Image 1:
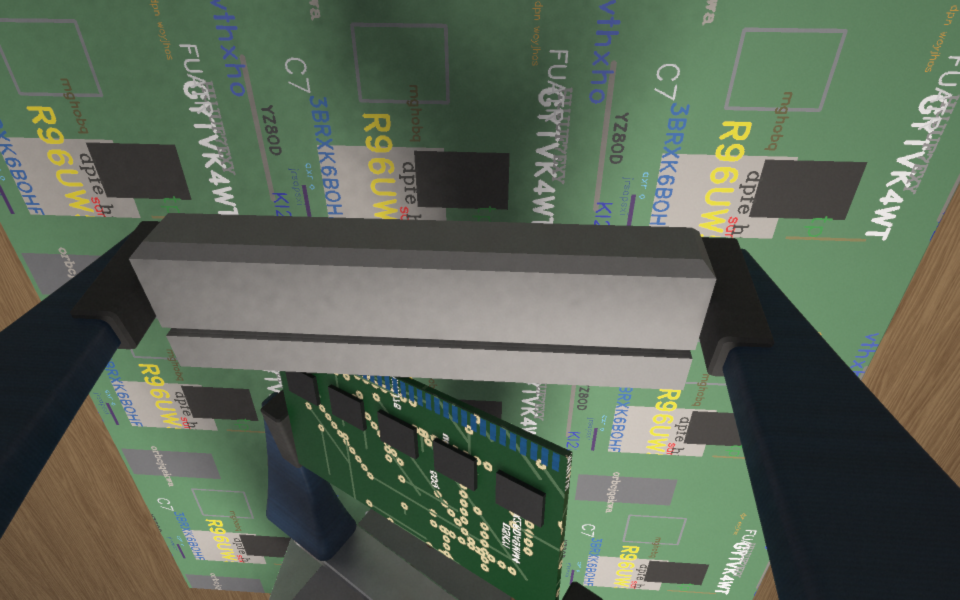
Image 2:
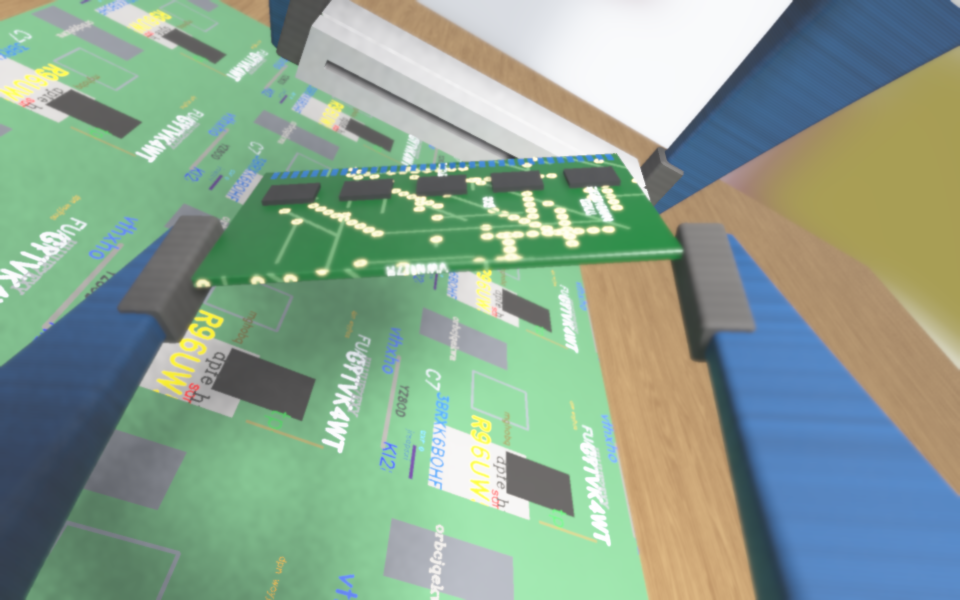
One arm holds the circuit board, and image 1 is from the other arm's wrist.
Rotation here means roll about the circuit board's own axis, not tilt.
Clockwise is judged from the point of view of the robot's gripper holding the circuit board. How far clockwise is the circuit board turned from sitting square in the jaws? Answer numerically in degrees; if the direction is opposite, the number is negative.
-1
